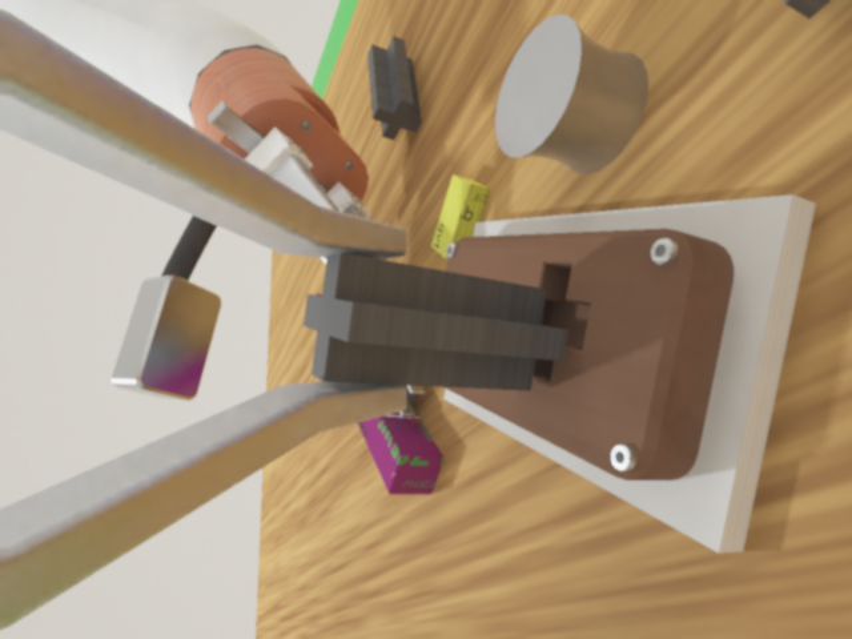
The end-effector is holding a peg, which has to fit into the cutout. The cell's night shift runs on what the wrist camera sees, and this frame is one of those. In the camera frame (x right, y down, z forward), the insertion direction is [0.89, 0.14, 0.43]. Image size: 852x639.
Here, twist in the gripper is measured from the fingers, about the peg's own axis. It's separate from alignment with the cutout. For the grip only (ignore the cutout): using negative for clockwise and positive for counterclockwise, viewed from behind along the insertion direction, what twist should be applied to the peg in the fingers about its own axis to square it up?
6°
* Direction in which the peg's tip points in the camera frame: [0.85, 0.10, 0.52]
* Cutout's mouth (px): [546, 319]
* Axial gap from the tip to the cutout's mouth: 4.3 mm
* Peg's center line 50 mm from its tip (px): [355, 318]
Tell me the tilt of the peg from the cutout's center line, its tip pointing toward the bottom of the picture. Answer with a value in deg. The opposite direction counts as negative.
-2
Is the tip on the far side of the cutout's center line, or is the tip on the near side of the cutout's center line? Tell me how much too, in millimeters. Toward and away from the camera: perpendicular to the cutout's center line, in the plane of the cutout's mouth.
Far side, 0.6 mm
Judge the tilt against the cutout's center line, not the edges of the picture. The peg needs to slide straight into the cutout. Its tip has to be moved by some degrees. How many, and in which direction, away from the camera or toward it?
6 degrees, toward the camera.
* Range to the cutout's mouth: 14.8 cm
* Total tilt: 6°
